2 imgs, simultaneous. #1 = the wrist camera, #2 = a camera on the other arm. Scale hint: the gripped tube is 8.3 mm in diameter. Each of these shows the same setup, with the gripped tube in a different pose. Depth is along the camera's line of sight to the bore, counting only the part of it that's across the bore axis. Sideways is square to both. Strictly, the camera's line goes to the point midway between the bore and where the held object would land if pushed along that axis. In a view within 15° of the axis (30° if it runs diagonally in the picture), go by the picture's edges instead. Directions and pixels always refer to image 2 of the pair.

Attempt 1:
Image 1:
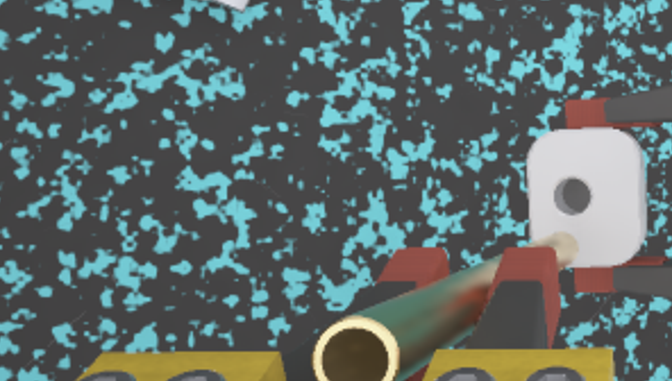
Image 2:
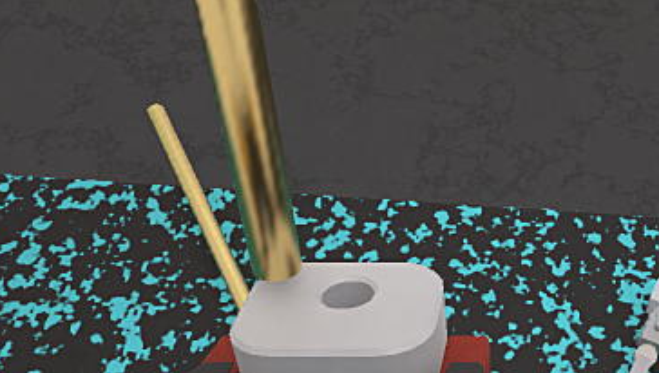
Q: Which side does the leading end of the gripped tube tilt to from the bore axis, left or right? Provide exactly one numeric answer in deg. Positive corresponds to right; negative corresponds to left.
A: -1

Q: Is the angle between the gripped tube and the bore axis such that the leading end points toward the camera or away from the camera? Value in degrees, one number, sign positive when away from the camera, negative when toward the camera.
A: 1

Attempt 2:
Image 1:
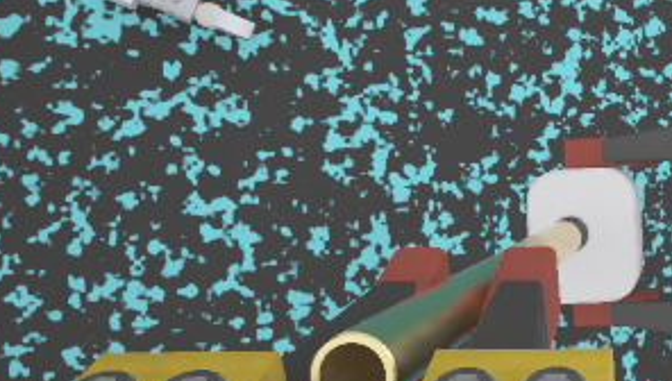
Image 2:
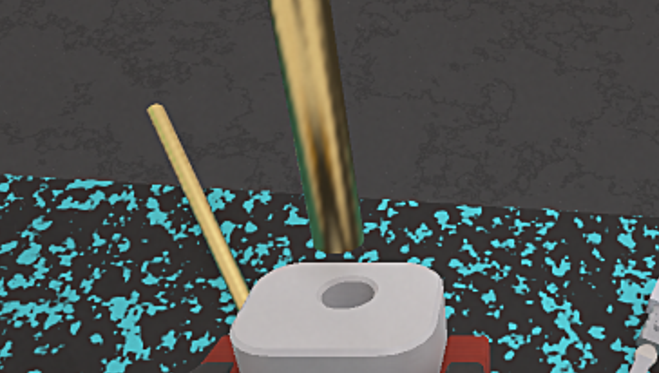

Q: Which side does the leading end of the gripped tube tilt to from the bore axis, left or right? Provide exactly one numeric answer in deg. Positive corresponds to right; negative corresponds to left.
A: 0

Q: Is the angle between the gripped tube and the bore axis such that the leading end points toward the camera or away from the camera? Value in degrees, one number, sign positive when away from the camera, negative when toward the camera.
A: 0

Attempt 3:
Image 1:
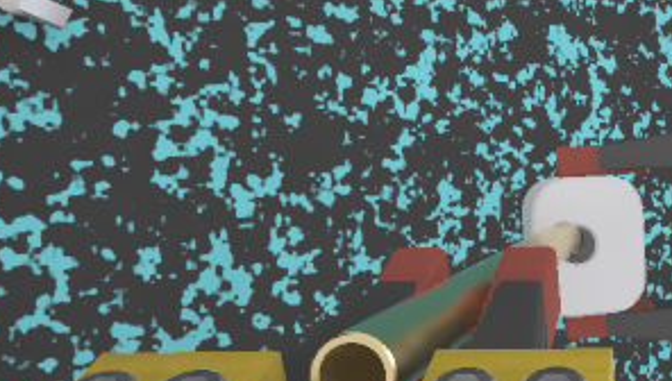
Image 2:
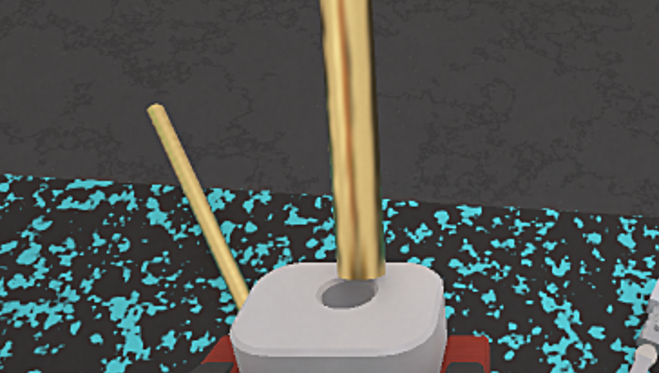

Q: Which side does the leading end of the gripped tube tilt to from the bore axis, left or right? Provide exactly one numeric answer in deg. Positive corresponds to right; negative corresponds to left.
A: -5

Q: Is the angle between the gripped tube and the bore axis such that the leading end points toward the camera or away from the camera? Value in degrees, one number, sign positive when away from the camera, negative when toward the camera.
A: -18

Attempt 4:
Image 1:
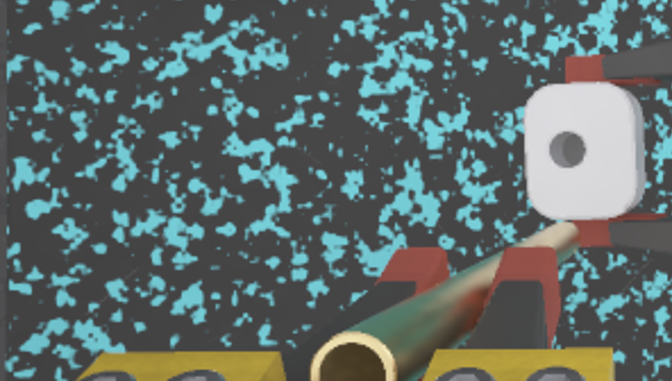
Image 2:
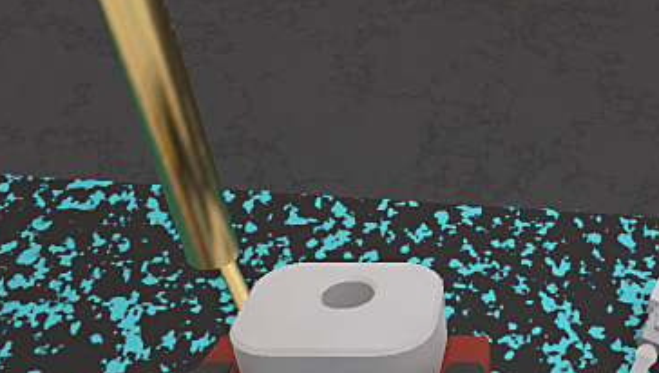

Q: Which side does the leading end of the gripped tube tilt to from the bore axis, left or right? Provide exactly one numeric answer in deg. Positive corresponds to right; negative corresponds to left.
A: 2

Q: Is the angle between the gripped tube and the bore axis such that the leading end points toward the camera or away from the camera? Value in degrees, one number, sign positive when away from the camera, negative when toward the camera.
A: 4

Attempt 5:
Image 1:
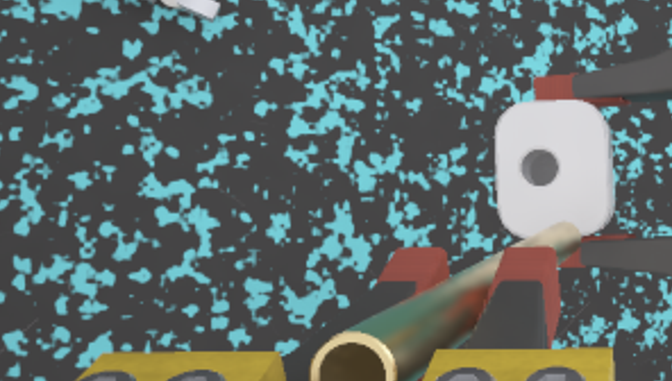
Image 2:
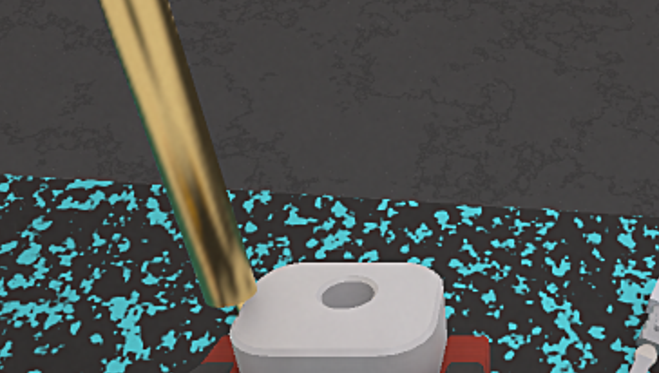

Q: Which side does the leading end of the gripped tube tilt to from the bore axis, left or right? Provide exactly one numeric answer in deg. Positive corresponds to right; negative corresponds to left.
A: 3

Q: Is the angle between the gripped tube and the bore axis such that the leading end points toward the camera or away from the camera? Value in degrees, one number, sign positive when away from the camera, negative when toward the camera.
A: -3
